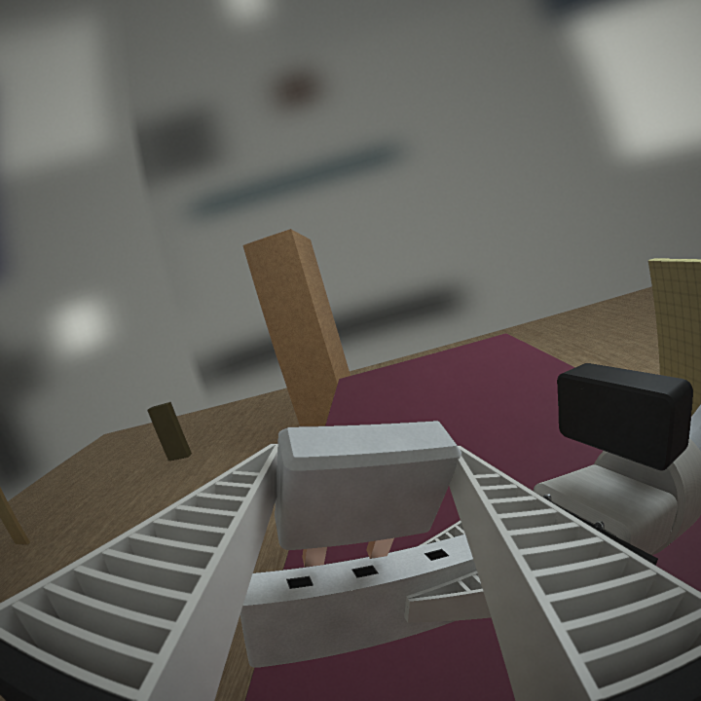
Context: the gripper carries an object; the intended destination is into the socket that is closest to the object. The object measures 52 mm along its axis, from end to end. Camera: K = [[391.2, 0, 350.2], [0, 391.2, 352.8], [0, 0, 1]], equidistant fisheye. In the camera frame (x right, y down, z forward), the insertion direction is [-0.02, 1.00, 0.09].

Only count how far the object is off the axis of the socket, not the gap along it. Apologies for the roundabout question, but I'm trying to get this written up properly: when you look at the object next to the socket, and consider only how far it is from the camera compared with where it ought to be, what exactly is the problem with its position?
It's too far from the camera

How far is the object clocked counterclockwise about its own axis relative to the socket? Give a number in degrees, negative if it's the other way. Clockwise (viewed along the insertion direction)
-2.5

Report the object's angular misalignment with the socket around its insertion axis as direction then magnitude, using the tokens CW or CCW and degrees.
CW 2.5

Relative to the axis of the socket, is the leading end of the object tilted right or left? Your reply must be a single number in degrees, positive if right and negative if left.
-6.9

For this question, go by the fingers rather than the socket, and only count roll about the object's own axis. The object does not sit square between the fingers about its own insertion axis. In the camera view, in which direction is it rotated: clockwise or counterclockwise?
Counterclockwise

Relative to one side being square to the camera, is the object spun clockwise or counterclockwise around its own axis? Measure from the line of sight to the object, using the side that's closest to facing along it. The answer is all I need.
Counterclockwise

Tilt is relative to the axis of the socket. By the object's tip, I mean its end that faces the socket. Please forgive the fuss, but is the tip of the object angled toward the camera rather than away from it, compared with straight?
No

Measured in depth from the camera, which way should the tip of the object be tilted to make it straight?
Toward the camera
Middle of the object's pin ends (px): x=345, y=558
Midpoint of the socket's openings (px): x=333, y=577
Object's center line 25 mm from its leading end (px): x=357, y=510
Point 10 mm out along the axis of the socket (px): x=333, y=552
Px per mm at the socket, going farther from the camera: 1.8
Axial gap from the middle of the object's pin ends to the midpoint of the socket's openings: 4.0 mm
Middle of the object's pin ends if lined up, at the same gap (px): x=333, y=567
